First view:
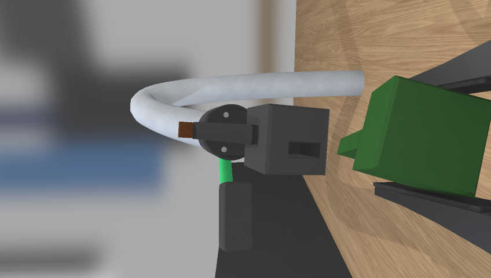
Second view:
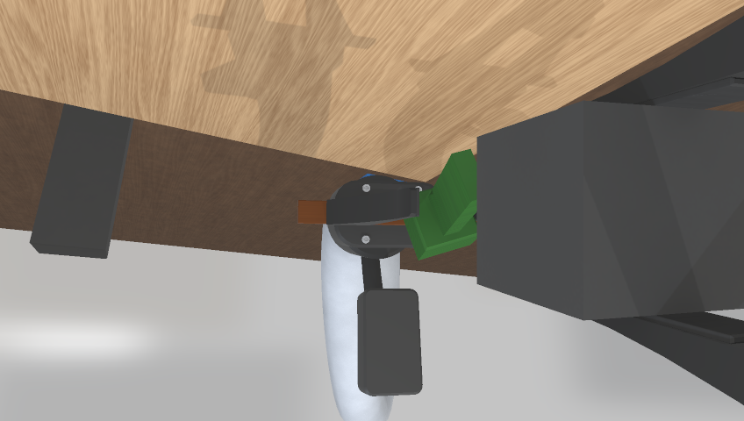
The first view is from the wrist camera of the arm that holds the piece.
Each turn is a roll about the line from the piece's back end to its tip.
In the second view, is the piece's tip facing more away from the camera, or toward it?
Toward

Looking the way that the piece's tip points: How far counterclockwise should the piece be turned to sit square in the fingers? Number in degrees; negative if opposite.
15

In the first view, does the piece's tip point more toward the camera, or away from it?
Away

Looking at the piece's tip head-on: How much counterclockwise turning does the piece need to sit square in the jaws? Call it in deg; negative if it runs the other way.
-15

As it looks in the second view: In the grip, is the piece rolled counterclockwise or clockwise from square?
Counterclockwise
